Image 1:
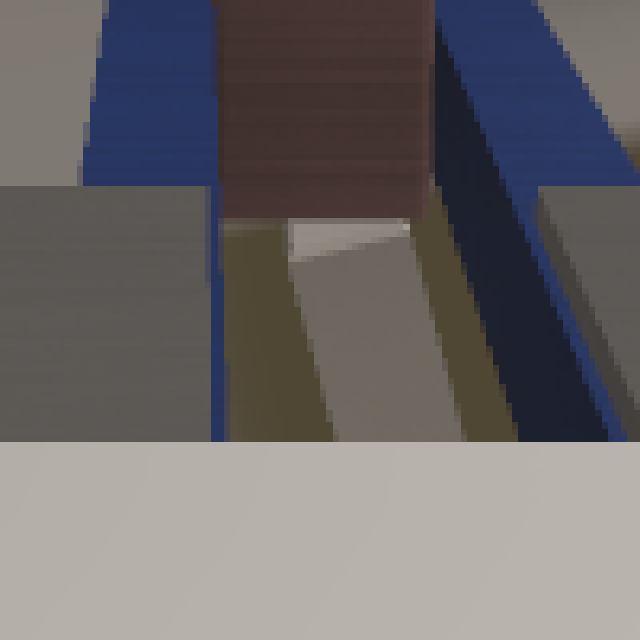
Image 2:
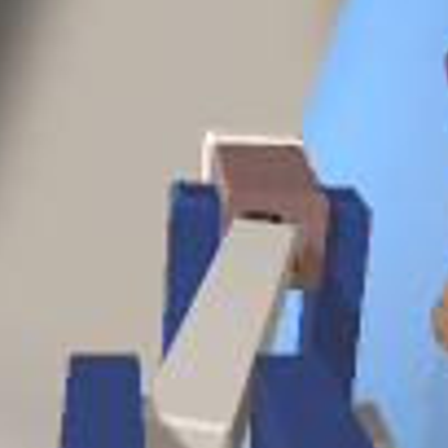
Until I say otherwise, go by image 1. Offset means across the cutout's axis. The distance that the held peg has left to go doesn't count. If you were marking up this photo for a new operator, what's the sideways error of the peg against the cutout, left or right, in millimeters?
Right, 3 mm
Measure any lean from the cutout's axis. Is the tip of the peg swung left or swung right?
It's swung left.
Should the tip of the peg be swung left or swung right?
It should be swung right.
